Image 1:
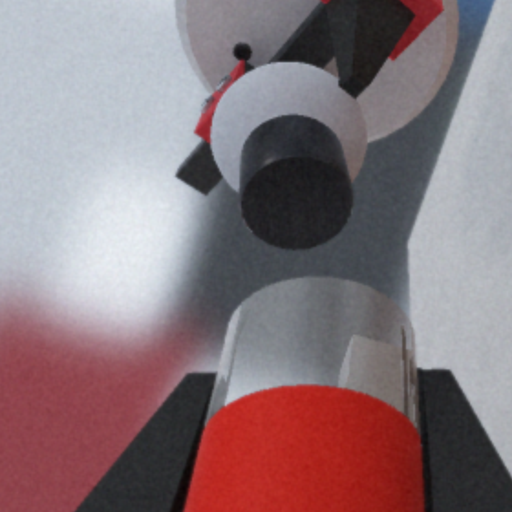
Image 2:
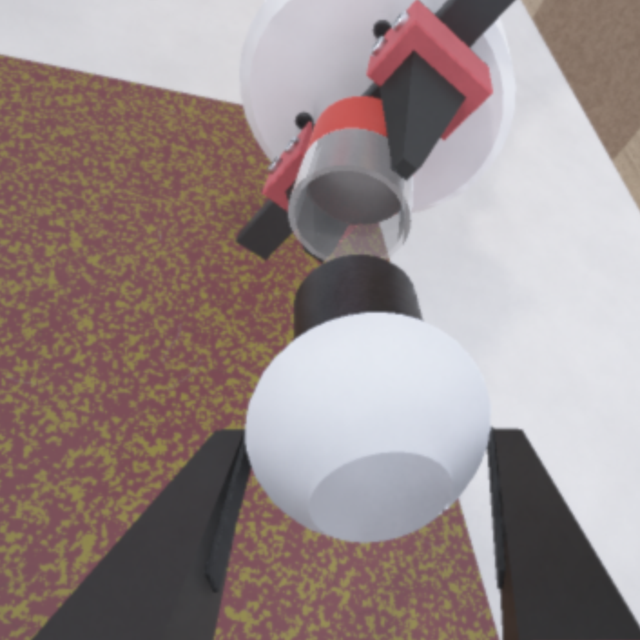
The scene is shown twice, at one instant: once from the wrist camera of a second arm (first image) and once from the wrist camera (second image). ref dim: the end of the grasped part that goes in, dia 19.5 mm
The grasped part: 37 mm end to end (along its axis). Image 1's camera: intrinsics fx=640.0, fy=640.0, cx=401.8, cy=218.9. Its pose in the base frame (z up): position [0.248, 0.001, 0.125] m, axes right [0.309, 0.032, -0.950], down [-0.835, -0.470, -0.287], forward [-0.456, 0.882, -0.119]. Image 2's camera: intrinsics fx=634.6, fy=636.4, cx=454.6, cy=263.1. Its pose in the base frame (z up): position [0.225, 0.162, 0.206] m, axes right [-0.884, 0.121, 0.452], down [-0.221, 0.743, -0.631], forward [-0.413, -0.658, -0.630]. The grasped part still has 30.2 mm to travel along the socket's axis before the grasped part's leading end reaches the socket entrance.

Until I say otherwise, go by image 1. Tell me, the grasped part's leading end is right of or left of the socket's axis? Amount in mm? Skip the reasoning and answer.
Left, 6.1 mm

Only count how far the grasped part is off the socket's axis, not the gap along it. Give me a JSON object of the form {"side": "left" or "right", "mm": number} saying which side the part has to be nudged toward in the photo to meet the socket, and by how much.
{"side": "right", "mm": 6.1}

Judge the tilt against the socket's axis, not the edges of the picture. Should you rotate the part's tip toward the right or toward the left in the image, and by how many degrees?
Toward the left, 8°

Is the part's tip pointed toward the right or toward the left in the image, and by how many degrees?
Toward the right, 8°

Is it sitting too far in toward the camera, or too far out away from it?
Too far out away from it

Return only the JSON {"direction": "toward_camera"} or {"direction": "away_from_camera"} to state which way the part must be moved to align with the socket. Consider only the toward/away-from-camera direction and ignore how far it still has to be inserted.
{"direction": "toward_camera"}

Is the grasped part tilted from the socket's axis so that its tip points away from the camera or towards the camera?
Towards

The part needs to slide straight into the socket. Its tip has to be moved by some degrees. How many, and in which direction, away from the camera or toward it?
8 degrees, away from the camera.
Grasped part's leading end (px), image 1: [297, 205]
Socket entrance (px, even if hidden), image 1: [322, 343]
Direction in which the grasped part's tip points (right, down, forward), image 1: [0.19, 0.54, -0.82]
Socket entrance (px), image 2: [350, 218]
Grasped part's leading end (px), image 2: [355, 301]
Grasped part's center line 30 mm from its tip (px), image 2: [375, 451]
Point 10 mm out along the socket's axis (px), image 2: [344, 248]
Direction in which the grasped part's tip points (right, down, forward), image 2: [-0.21, -0.57, 0.80]
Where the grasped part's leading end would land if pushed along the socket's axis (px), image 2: [371, 200]
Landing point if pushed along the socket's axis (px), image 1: [275, 345]
